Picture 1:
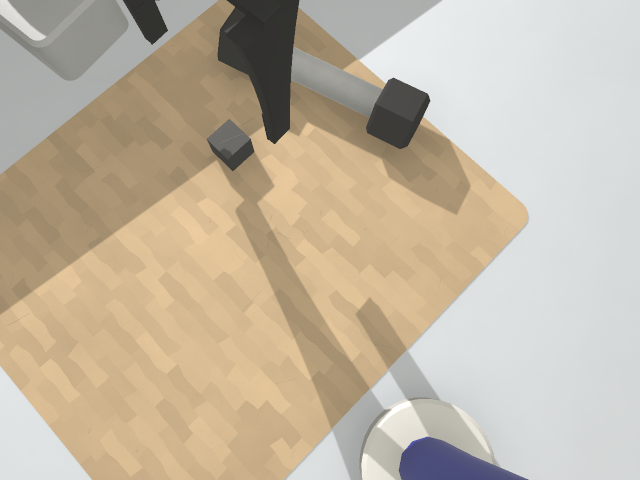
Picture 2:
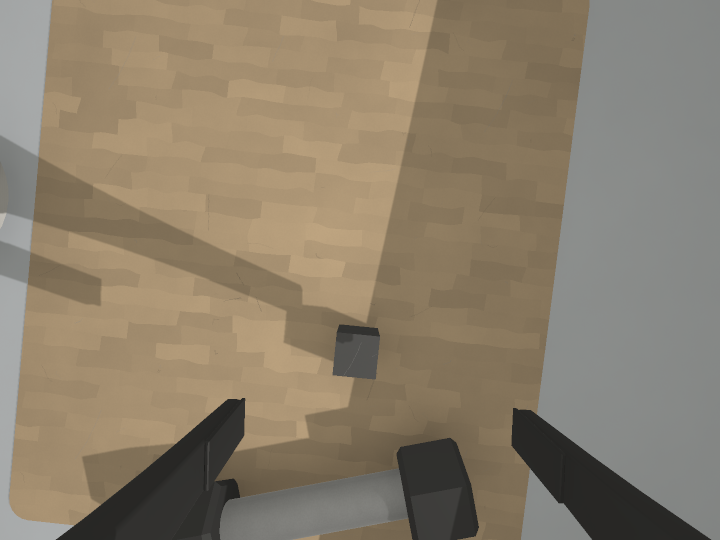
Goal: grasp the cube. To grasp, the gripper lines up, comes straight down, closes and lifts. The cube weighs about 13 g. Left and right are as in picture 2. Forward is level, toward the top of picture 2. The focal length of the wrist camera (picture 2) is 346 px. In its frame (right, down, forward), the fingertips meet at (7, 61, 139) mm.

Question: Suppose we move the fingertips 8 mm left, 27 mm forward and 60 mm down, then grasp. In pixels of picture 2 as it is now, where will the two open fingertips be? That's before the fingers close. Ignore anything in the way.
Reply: (264, 322) and (451, 329)

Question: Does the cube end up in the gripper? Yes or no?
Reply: Yes
